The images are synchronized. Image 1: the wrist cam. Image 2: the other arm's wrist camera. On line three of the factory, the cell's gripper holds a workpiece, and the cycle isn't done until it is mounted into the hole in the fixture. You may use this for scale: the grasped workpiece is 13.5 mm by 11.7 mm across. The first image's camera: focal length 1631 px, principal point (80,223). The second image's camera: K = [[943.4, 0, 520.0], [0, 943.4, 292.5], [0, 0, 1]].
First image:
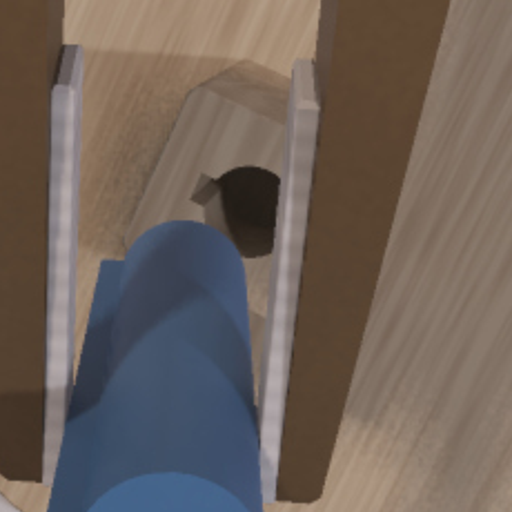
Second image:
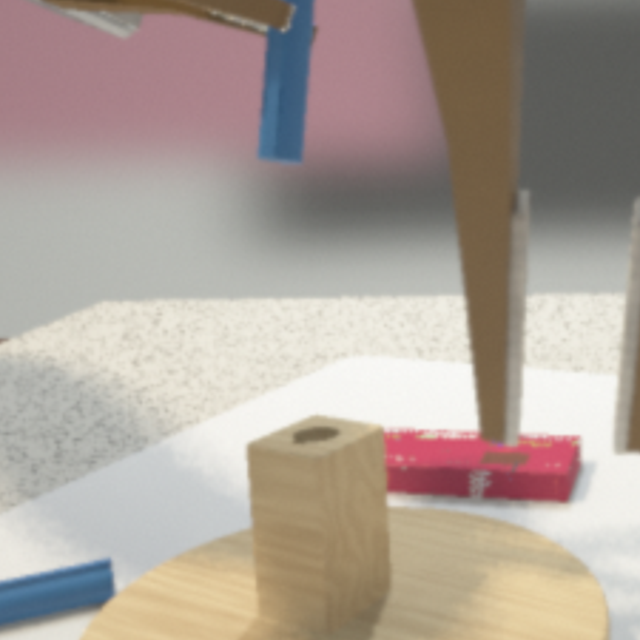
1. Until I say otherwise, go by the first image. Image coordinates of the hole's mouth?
(249,212)
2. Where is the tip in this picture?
(182,280)
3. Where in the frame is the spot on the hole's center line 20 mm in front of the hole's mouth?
(228,238)
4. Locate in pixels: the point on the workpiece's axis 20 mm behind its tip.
(179,354)
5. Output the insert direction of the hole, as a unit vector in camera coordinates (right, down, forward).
[0.23, -0.17, 0.96]
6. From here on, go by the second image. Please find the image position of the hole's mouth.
(316,434)
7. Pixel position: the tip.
(280,161)
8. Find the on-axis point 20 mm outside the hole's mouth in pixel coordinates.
(312,363)
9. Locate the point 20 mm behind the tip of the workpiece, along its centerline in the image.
(285,84)
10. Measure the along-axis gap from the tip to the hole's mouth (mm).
74.2 mm
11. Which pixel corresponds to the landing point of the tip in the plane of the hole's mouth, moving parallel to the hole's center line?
(297,430)
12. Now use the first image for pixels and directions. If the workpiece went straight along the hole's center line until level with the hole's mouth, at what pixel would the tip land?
(275,167)
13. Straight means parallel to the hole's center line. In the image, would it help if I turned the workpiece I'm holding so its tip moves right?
Yes
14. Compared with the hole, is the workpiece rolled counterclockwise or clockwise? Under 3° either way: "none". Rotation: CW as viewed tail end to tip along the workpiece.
counterclockwise
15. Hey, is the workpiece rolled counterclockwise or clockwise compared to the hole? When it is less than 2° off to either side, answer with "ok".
counterclockwise
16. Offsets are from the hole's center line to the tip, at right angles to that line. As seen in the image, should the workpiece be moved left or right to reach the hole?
Left
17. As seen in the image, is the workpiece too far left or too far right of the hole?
Too far right
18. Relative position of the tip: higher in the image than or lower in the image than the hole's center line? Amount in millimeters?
higher, 6.3 mm
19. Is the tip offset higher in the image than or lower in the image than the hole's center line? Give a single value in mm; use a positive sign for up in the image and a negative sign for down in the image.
6.3
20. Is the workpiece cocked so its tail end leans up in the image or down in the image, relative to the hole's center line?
down
